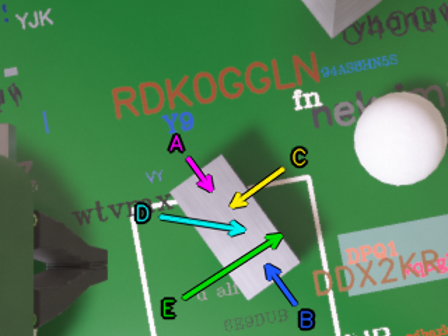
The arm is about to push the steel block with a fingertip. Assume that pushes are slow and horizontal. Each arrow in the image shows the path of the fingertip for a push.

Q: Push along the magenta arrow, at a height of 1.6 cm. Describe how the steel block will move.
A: It slides along with almost no turn.
